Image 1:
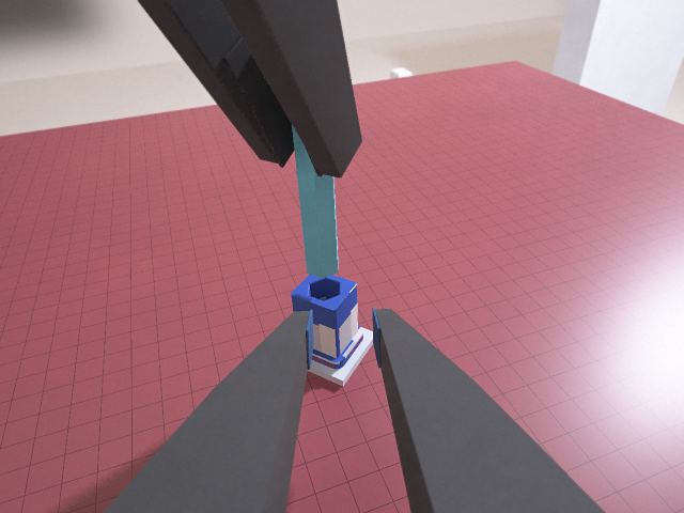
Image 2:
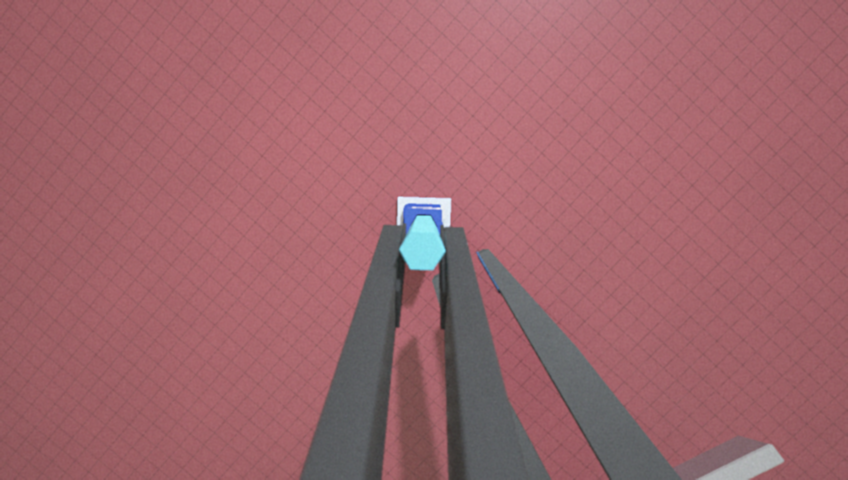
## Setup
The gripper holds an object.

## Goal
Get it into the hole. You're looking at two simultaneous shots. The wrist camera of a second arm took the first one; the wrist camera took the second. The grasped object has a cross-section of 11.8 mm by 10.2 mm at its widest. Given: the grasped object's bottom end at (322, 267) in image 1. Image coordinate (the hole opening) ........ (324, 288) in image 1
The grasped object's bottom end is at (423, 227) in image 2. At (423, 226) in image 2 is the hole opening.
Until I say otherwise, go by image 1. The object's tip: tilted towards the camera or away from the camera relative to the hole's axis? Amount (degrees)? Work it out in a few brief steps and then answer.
If it were straight, the object would be seen about 52° from end-on
It's seen about 52° from end-on
Its tail end leans 52 - 52 = 0°
Final answer: 0°
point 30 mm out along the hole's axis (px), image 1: (318, 213)
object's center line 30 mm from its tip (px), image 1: (316, 187)
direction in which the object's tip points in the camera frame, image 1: [0.04, 0.81, 0.59]
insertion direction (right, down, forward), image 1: [0.03, 0.80, 0.59]
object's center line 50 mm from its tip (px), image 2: (422, 239)
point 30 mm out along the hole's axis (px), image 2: (423, 231)
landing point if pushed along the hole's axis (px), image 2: (423, 226)
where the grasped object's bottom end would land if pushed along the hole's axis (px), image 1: (324, 288)
